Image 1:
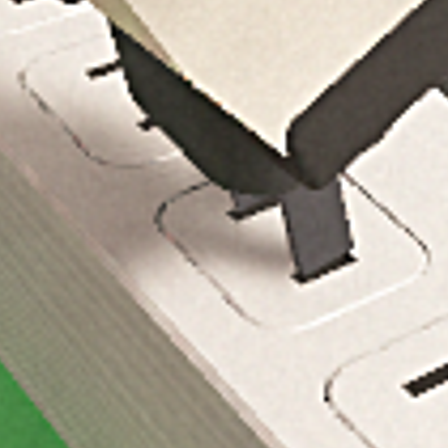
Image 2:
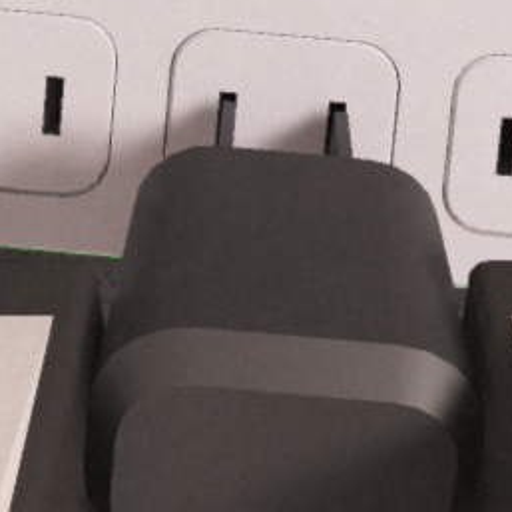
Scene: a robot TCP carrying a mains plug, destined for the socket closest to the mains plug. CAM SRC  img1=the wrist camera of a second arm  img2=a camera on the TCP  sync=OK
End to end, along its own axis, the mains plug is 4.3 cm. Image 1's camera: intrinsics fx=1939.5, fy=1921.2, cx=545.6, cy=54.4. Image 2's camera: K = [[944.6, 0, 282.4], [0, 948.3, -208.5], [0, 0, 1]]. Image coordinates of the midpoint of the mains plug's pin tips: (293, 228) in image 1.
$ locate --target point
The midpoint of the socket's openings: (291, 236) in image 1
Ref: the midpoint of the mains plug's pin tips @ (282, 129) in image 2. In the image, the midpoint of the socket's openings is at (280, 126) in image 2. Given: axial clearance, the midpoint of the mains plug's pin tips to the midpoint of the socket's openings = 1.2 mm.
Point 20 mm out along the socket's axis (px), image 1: (285, 81)
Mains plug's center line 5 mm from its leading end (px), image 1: (285, 194)
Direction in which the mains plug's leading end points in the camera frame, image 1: [0.08, 0.76, 0.65]
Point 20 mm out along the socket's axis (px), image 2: (279, 213)
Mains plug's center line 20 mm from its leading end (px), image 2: (282, 253)
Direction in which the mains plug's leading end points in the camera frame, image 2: [0.00, -0.23, 0.97]
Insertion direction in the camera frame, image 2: [0.00, -0.06, 1.00]
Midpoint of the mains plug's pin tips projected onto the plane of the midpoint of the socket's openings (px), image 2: (282, 125)
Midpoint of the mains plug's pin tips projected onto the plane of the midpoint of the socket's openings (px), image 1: (293, 237)

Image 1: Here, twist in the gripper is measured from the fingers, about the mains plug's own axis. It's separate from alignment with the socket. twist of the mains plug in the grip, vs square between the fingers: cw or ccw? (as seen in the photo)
cw

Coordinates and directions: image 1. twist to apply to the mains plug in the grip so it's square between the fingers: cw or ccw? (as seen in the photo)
ccw

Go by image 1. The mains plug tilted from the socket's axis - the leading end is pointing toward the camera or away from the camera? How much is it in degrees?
6° away

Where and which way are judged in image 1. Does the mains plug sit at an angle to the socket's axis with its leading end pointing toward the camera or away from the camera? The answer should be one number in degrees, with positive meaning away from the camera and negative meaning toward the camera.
+6
